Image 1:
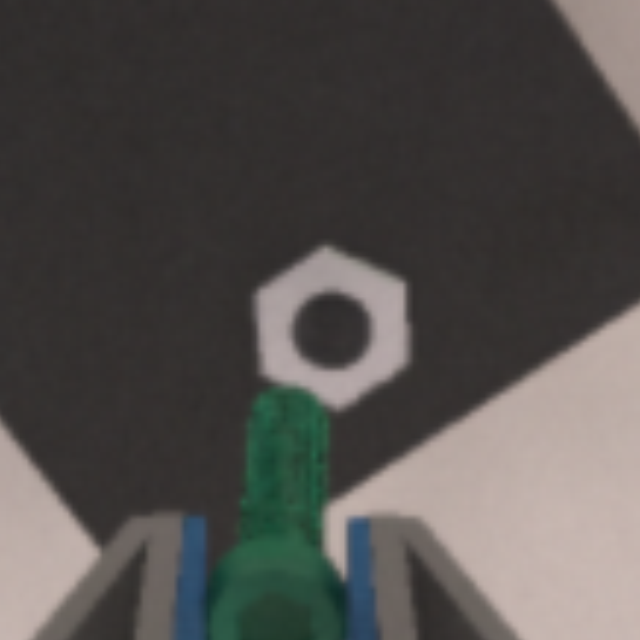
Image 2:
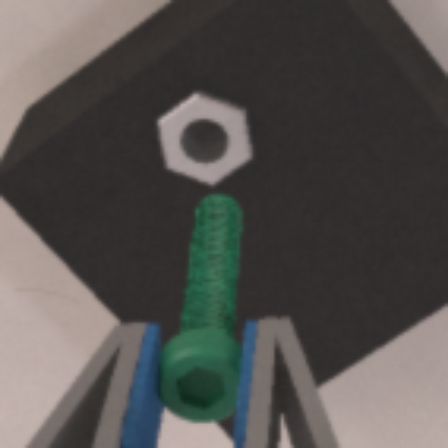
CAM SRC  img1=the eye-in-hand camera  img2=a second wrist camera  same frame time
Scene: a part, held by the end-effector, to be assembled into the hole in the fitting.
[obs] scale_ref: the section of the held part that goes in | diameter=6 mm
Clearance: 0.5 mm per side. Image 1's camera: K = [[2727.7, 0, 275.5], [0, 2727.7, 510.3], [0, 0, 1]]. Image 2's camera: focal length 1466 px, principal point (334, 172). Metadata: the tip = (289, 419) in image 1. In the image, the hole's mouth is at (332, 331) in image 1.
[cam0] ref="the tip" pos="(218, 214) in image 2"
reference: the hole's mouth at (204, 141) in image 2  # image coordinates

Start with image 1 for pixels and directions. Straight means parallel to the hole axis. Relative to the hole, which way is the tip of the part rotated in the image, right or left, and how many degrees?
Right, 2 degrees
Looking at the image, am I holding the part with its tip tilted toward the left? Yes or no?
No
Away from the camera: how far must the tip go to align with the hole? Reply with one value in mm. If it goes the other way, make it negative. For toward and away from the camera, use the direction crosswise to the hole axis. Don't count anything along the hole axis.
+0.3
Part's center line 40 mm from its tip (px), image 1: (275, 625)
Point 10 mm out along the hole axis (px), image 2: (198, 170)
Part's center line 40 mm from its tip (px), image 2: (201, 384)
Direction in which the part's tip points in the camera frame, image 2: [-0.03, -0.41, 0.91]
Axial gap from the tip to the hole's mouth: 23.6 mm
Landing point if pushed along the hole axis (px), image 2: (230, 141)
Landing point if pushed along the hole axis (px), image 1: (288, 329)
